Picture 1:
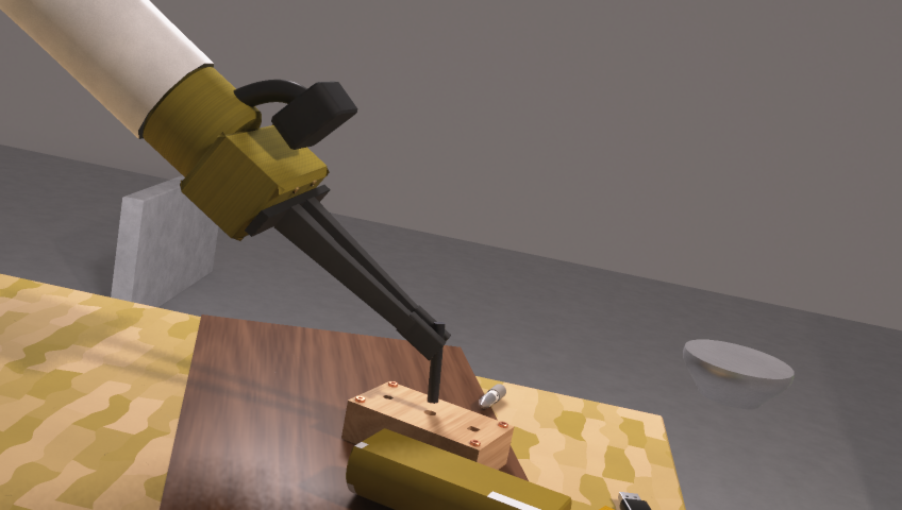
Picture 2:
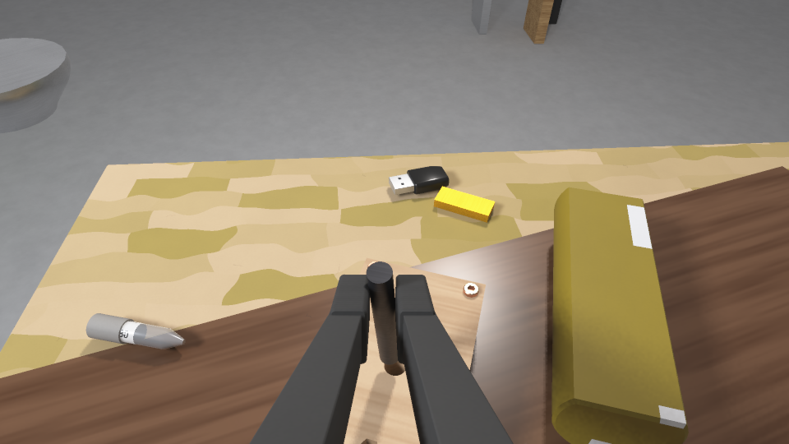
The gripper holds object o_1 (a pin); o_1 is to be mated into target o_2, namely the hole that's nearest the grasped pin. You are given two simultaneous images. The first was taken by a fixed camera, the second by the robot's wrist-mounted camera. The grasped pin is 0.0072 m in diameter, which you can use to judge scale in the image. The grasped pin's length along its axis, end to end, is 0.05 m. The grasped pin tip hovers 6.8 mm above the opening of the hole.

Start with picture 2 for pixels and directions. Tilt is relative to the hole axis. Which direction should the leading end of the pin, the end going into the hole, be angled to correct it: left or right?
left
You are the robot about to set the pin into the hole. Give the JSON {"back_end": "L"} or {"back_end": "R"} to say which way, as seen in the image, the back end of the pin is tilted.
{"back_end": "L"}
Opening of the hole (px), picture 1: (429, 412)
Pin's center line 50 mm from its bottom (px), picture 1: (439, 323)
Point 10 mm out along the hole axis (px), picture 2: (395, 350)
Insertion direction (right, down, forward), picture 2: [-0.02, 0.73, 0.68]
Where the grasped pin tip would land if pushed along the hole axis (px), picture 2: (389, 365)
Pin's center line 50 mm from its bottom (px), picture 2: (379, 273)
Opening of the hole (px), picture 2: (395, 365)
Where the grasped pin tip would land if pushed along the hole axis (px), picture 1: (430, 411)
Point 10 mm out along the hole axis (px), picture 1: (432, 398)
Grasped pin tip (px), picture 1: (432, 401)
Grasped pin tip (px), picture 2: (389, 354)
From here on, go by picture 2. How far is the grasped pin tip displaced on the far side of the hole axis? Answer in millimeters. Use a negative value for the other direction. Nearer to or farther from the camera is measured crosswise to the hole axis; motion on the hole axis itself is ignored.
0
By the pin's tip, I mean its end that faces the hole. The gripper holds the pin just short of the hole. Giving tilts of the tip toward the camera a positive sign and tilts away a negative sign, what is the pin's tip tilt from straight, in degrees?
-7°
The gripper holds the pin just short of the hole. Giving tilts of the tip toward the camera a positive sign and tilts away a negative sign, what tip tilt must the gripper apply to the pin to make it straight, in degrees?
+7°
